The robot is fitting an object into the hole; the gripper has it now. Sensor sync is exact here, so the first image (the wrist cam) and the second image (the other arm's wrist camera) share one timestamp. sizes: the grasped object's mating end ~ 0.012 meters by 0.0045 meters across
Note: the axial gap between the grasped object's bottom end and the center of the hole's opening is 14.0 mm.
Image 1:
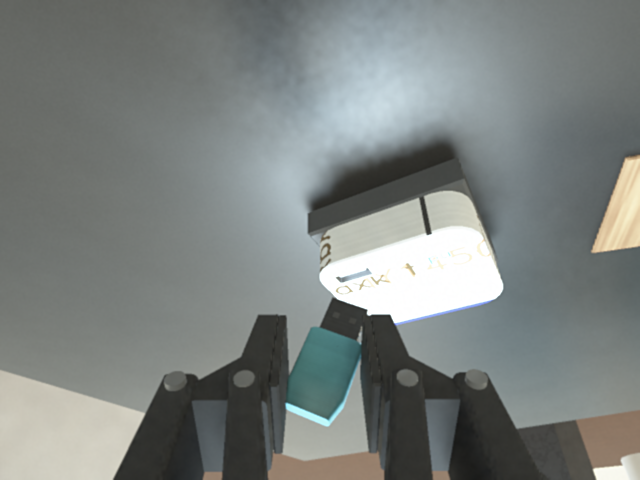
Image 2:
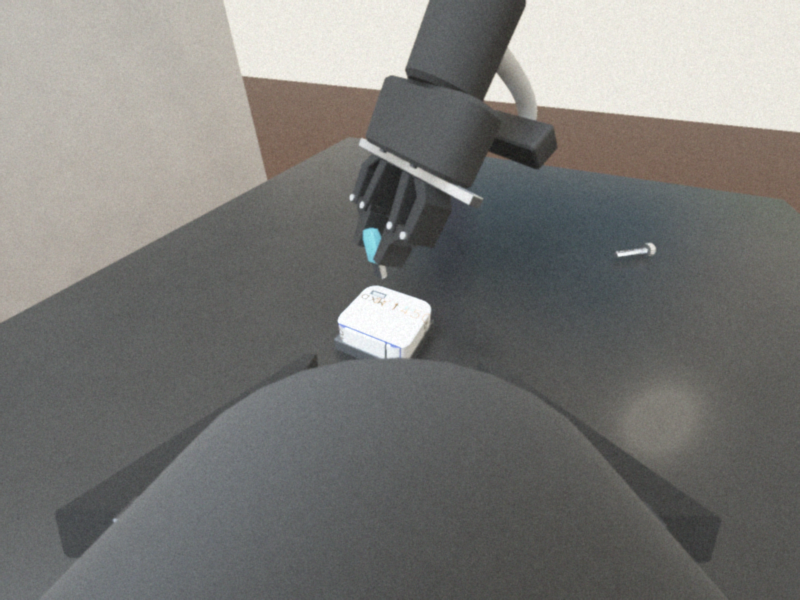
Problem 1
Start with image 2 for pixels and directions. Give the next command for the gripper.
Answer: Swing the object's rear end 10.6° right and 19.3° toward the camera, pivoting on its tip. Turn it 28.6° counterclockwise, as seen from its rear end. Move the object 2.4 mm left and 3.9 mm toward the camera. Then guide it straight in.
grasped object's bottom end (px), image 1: (350, 306)
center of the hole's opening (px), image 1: (353, 275)
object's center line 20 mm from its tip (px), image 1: (327, 363)
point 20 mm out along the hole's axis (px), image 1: (357, 329)
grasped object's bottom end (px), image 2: (380, 276)
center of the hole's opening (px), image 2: (378, 294)
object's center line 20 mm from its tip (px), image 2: (375, 250)
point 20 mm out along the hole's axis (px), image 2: (377, 272)
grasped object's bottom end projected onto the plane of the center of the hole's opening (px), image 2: (381, 290)
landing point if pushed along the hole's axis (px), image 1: (348, 268)

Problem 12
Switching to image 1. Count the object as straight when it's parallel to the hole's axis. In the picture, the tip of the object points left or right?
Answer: right
